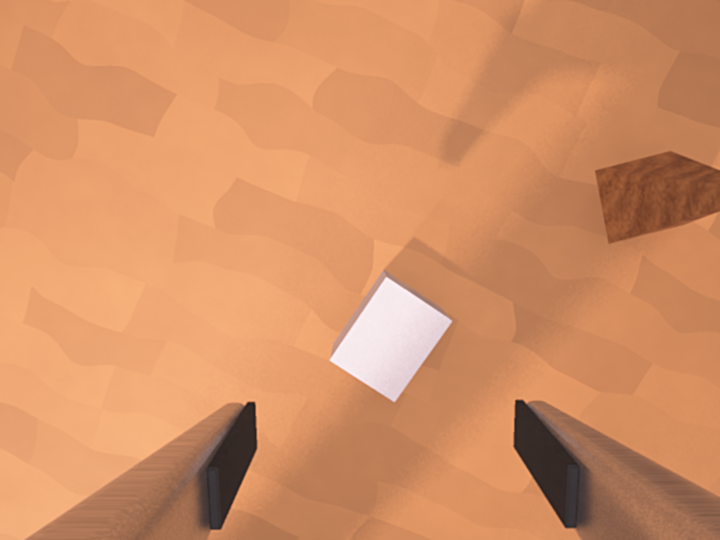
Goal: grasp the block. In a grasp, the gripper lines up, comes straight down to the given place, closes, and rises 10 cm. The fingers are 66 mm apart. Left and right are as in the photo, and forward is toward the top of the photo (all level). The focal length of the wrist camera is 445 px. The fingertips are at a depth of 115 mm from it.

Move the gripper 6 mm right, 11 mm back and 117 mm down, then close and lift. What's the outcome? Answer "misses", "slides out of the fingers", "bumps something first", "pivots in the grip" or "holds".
holds

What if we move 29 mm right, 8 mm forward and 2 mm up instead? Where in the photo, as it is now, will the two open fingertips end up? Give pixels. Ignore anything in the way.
(371, 401) and (636, 399)

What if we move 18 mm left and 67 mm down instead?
(251, 346) and (413, 345)
